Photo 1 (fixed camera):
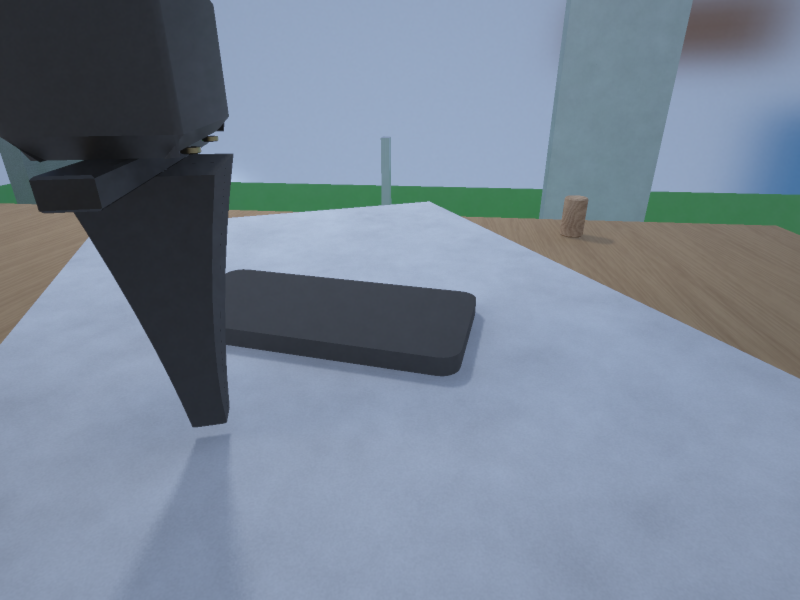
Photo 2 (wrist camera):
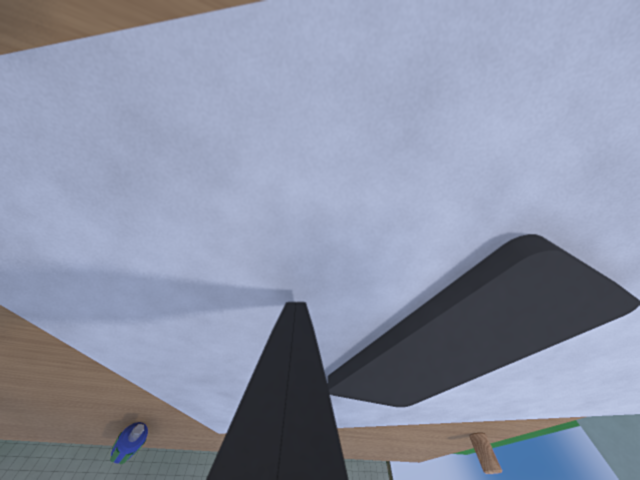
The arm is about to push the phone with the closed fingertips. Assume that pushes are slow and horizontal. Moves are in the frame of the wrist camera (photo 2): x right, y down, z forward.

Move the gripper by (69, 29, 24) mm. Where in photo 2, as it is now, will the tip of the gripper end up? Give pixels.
(422, 345)

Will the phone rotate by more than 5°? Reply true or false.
false

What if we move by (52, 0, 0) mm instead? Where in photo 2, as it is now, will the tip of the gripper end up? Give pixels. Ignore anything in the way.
(409, 307)
